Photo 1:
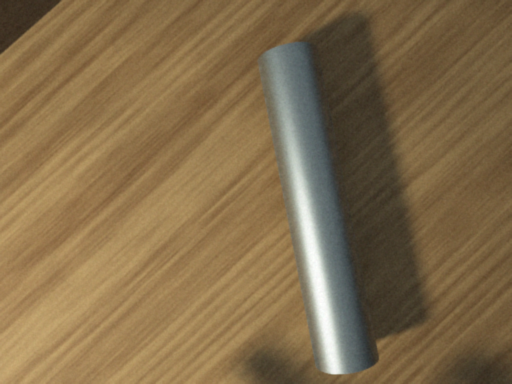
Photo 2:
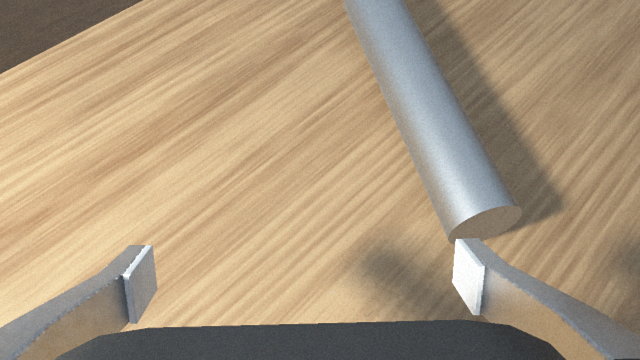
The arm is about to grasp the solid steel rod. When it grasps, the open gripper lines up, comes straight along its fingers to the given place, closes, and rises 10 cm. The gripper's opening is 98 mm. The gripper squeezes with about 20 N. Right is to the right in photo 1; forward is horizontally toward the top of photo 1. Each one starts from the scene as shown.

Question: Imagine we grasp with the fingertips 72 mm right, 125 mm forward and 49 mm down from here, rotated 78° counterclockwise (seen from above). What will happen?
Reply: A finger hits the solid steel rod on the way in.

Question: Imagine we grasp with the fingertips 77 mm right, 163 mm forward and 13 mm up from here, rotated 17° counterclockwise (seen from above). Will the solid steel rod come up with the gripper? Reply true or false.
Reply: false

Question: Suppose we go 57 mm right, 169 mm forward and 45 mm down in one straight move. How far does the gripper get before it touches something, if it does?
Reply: All the way

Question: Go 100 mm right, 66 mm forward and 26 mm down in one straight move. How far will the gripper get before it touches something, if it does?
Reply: All the way
